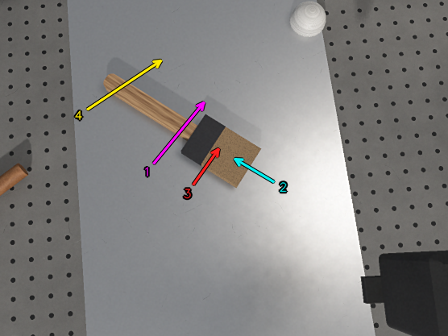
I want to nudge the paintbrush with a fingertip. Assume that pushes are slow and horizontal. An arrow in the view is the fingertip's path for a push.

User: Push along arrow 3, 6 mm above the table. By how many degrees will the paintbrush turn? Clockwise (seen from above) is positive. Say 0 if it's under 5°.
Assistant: -15

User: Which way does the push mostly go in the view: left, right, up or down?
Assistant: up
